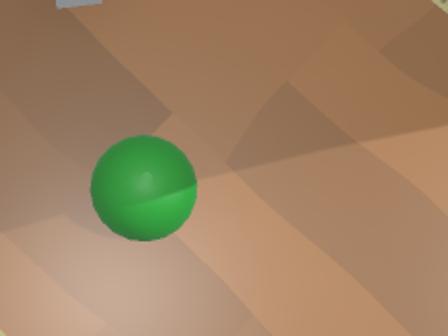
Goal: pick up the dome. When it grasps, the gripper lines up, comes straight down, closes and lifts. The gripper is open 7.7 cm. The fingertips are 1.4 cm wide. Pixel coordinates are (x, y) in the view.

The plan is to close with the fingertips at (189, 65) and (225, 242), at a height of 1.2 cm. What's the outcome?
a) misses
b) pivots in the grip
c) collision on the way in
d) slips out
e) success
a
